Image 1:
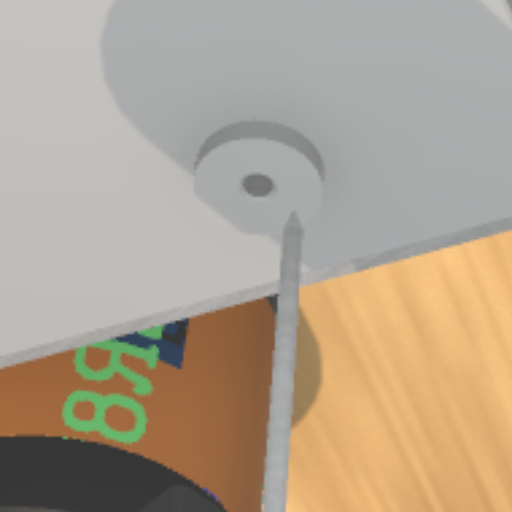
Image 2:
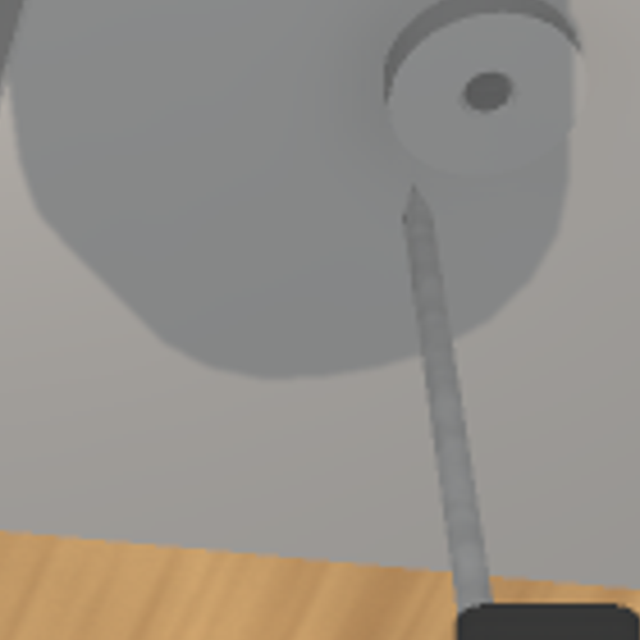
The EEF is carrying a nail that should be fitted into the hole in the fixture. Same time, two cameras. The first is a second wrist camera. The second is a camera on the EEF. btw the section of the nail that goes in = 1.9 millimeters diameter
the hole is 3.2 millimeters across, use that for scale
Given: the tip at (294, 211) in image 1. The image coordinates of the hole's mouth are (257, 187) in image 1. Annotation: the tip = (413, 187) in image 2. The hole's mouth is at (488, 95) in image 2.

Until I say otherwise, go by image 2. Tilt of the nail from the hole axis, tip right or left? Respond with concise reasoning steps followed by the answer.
Tip at (413, 187)
30 mm back along its center line: (468, 563)
If it were straight, that would be at (495, 554)
The difference has a component of 28.0 px left
At about 19.45 px/mm, that's 28.0 / 19.45 = 1.4 mm
Its tail end leans asin(1.4 / 30) = 3° that way, so its tip points right
Final answer: Right
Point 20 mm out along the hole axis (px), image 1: (239, 330)
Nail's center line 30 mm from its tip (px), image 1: (278, 445)
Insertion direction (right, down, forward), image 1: [0.08, -0.67, 0.74]
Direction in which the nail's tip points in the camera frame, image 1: [0.06, -0.64, 0.77]
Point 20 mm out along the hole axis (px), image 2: (546, 299)
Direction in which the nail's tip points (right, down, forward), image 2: [-0.16, -0.49, 0.86]
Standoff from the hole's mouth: 8.1 mm
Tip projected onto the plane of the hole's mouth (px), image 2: (396, 109)
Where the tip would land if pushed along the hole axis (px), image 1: (299, 156)
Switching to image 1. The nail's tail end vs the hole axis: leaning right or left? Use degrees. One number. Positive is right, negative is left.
1
